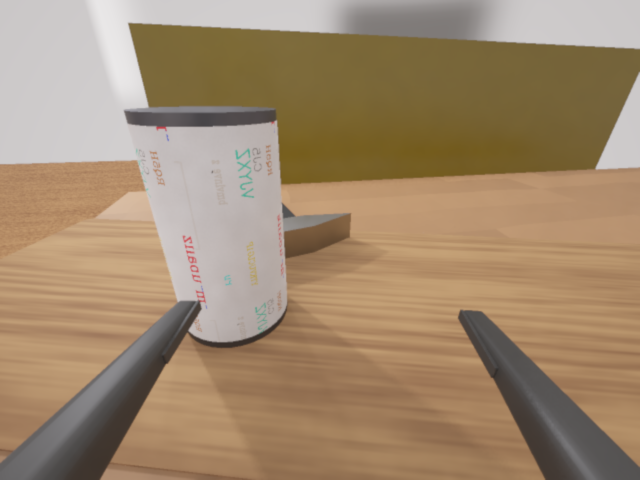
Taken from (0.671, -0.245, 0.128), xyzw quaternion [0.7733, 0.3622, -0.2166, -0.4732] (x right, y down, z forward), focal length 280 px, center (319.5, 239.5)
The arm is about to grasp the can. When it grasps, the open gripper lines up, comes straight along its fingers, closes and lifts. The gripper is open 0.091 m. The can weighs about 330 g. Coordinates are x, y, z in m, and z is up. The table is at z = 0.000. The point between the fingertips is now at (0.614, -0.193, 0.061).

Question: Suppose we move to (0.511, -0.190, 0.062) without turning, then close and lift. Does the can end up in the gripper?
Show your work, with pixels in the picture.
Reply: Open fingertips: (145, 215) and (293, 219)
Their height above the table: 0.062 m
Way in: clear.
The fingers overlap it by 0.044 m from their tips.
Width at the pads: 0.065 m
Once gripped, the pads press on it head-on.
Weight: about 330 g
Center of mass: (224, 226)
The pads can hold that.
Answer: Yes

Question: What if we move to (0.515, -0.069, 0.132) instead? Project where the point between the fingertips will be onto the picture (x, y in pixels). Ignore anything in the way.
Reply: (366, 89)

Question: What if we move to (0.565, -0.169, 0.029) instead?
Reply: (300, 289)

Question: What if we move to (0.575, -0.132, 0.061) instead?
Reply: (362, 227)

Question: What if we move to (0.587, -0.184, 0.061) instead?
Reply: (301, 268)
